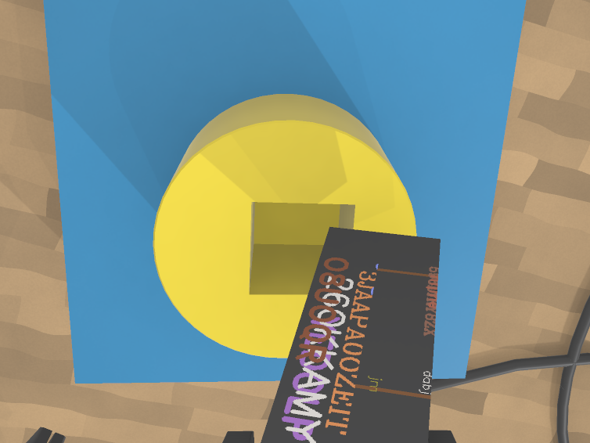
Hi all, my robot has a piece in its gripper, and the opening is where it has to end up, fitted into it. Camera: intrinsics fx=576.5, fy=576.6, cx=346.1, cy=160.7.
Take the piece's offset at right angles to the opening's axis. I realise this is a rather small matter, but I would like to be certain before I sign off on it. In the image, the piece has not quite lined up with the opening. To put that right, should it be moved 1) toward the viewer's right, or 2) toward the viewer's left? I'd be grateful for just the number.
2
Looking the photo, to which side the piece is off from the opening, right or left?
Right
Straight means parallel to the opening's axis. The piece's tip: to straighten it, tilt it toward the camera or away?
Away, by 12°.
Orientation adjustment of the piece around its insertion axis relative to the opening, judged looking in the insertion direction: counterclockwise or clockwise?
clockwise
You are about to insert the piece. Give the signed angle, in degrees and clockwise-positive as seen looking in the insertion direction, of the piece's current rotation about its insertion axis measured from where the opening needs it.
-4°
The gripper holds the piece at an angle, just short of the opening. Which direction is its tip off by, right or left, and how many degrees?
Right, 19 degrees
